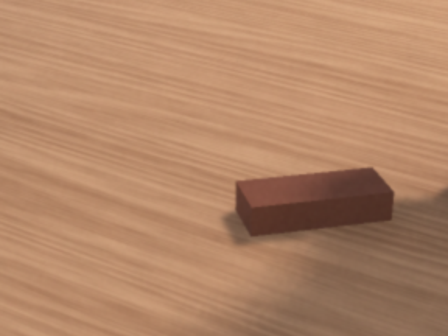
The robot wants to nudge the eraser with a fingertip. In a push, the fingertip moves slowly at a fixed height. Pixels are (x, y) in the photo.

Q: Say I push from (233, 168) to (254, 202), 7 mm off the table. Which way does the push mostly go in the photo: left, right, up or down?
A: down

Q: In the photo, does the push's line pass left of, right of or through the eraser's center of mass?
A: Left of it

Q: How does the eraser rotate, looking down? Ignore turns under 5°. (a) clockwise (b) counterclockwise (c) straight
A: b
